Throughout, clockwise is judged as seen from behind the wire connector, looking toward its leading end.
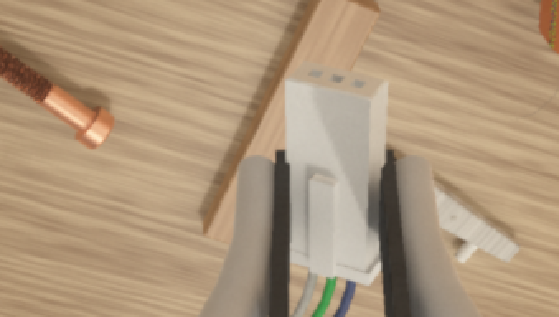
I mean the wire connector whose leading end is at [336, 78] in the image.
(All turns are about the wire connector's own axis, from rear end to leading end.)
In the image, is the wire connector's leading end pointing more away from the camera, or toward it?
Toward
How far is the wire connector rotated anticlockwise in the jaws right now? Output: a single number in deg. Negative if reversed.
26
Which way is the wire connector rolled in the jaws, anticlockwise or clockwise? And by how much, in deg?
Anticlockwise, 26°
